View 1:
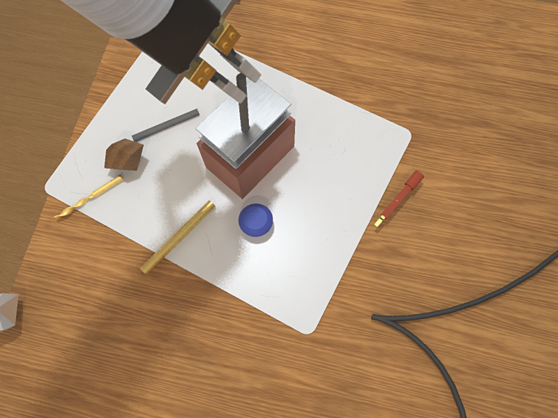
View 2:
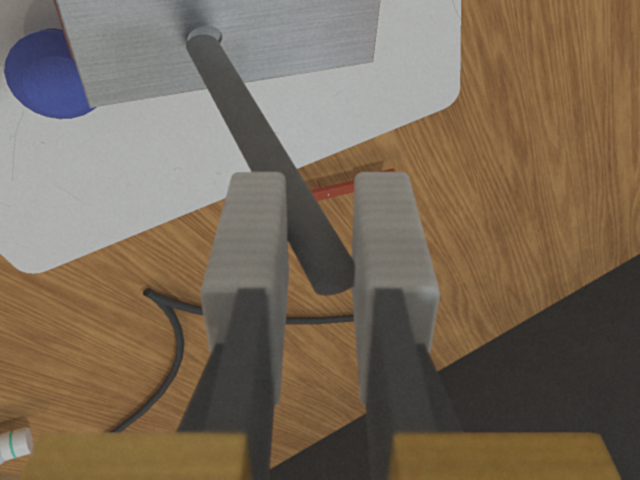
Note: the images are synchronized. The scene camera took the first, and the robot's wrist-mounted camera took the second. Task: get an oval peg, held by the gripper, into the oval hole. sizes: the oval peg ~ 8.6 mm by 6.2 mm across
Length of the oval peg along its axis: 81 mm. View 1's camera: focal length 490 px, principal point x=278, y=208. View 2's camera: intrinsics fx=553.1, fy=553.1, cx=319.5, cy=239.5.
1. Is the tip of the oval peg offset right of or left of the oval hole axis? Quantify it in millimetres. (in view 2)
1.3 mm left

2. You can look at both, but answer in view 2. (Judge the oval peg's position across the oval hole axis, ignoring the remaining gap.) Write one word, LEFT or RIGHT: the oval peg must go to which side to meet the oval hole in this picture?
RIGHT

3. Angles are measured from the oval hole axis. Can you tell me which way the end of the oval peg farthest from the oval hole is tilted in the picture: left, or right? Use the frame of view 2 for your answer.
Right

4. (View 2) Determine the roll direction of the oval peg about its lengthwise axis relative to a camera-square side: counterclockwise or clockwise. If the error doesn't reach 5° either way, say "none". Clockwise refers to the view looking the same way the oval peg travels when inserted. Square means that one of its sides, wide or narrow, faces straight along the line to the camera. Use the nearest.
Clockwise

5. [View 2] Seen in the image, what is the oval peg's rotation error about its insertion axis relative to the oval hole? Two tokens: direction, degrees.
clockwise 10
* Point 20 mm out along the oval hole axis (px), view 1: x=244, y=118
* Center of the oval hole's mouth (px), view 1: x=245, y=128
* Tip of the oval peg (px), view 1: x=245, y=128
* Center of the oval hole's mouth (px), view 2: x=205, y=38
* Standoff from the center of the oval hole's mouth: 2.5 mm
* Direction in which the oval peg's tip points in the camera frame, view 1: [-0.02, 0.35, 0.94]
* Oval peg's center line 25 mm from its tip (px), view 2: x=232, y=98
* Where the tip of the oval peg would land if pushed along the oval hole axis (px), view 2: x=200, y=41
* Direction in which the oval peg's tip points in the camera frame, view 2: [-0.40, -0.68, 0.61]

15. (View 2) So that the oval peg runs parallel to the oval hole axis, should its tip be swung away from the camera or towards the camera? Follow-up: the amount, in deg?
1° away
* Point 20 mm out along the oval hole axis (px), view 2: x=223, y=79
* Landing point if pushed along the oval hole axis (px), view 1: x=245, y=129
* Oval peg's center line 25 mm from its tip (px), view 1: x=244, y=114

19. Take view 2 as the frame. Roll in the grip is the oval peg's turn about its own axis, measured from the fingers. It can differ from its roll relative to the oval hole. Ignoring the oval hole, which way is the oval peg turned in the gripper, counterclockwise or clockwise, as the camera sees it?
It's turned clockwise in the gripper.
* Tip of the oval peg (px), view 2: x=202, y=46
